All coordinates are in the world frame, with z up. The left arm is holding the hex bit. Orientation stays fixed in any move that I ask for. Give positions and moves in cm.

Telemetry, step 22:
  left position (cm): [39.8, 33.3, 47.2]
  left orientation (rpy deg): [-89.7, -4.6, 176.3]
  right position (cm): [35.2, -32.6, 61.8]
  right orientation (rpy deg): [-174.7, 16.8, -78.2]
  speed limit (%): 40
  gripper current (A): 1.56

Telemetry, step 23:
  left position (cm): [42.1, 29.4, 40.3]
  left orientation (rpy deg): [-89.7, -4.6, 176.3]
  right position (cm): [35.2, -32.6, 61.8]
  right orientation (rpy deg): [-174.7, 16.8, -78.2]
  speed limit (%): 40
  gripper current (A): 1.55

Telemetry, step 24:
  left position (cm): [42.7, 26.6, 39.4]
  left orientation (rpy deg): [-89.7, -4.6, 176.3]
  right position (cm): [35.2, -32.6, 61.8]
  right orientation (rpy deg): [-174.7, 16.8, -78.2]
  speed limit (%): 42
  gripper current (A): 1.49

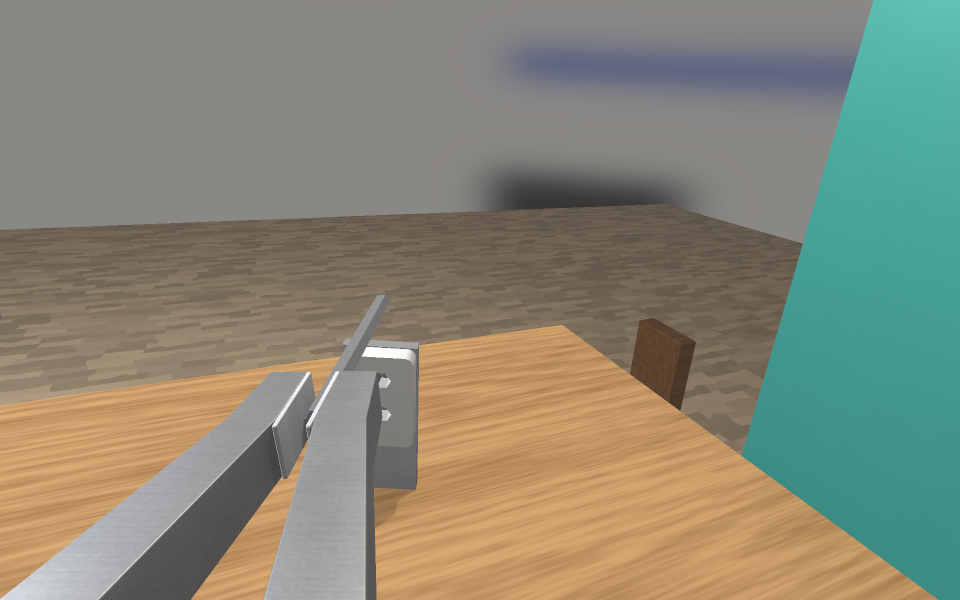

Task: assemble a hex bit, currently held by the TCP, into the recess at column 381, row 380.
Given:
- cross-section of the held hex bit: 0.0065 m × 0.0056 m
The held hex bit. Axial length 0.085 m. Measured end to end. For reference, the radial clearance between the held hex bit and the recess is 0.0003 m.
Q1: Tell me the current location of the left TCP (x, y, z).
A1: [42.7, 26.6, 39.4]

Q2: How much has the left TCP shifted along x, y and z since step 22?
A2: [2.9, -6.7, -7.8]

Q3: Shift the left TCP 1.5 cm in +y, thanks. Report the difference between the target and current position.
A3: [0.0, 1.5, 0.0]

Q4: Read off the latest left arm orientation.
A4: [-89.7, -4.6, 176.3]
